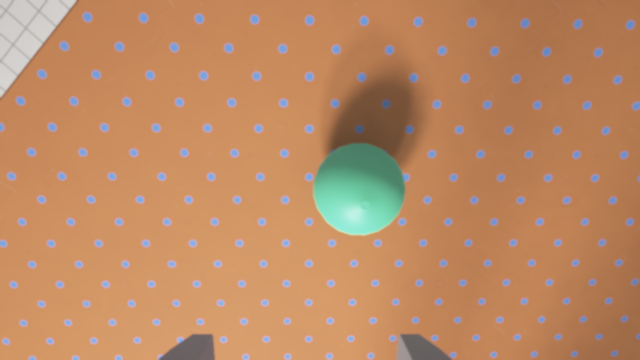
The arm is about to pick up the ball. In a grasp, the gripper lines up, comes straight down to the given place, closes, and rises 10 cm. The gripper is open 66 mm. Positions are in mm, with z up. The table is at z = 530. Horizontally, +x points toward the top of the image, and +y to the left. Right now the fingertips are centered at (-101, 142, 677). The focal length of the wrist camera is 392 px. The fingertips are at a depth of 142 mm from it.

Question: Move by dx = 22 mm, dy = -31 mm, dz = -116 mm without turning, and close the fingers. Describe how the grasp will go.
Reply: It's held firmly, and lifts cleanly.

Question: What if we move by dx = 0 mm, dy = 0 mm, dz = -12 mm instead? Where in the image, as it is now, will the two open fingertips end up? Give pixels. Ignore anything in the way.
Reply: (221, 330) and (390, 330)

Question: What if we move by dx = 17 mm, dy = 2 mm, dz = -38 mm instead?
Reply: (226, 257) and (375, 258)
